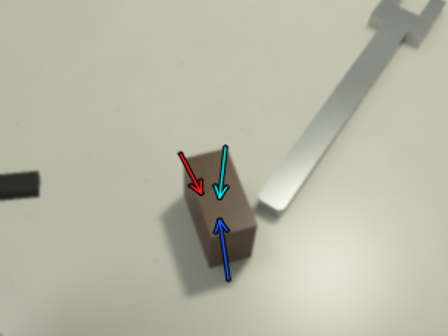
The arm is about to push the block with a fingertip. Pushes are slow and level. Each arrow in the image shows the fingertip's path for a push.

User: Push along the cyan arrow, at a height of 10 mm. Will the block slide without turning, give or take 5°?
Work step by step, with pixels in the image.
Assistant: The push goes from (225, 146) to (219, 197).
In the image, it goes mostly down.
The center of mass is at (218, 208). Projected to the push's height, it's at (217, 219).
The push's line passes through the center of mass.
Pushing down, through the center of mass, slides it with almost no turn.
Answer: Yes.
